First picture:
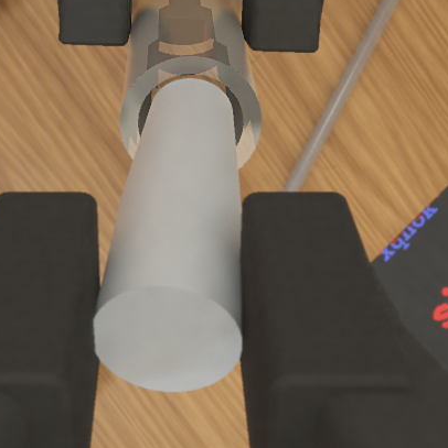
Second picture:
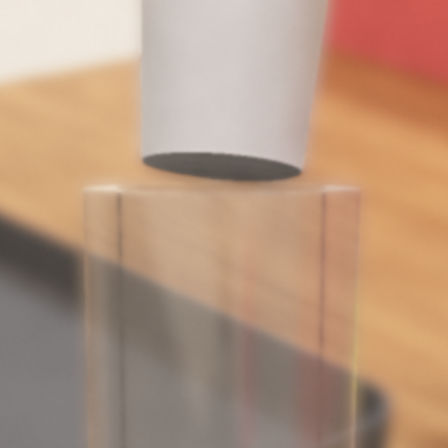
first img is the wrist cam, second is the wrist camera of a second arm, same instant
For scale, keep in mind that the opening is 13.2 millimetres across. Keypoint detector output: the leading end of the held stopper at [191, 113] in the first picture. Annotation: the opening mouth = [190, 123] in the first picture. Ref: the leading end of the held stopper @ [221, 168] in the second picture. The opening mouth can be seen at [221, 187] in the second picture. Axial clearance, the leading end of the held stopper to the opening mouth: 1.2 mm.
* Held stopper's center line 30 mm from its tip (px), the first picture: [172, 284]
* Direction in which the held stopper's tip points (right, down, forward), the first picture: [0.10, -0.57, 0.81]
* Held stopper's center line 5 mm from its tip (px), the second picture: [227, 86]
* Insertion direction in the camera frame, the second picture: [0.00, 0.97, 0.25]
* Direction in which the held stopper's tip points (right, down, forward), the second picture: [-0.07, 1.00, 0.05]
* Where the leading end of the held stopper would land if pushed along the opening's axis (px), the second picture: [221, 188]
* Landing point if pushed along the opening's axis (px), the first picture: [191, 109]
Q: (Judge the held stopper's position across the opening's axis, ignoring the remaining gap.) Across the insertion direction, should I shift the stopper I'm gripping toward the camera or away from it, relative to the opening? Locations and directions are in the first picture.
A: I should shift it away from the camera.
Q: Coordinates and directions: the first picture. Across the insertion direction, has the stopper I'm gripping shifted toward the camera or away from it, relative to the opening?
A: It has shifted toward the camera.
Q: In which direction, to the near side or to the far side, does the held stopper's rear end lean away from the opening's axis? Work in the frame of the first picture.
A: Far side
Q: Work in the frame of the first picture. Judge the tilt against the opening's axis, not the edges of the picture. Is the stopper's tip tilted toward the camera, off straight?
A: Yes.
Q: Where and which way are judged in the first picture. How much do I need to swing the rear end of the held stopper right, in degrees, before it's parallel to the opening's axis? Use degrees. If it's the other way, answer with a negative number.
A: +5.3
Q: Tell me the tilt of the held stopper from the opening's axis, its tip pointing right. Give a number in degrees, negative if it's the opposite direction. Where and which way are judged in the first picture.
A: +5.3
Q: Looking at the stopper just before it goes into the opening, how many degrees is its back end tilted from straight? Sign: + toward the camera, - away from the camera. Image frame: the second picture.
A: -11.6°
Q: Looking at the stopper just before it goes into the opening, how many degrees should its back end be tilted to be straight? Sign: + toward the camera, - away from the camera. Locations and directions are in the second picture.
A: +11.6°
